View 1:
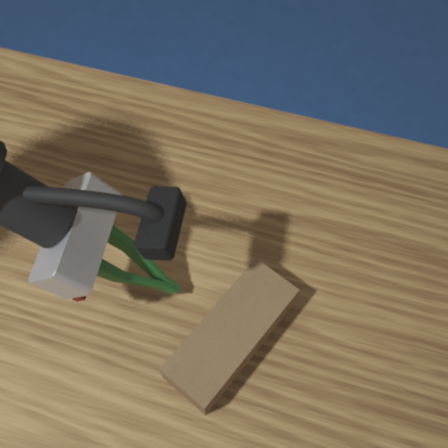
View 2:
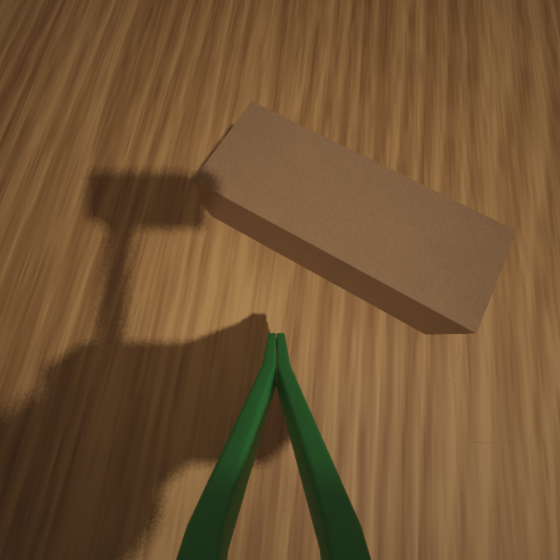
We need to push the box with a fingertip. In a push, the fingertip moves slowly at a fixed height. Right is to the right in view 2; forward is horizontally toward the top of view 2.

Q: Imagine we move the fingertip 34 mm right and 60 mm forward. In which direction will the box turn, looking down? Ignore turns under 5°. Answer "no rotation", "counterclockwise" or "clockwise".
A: no rotation

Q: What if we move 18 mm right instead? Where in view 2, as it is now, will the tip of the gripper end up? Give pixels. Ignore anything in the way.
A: (310, 344)

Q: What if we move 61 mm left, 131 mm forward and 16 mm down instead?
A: (188, 147)

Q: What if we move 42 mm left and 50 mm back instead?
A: (187, 455)
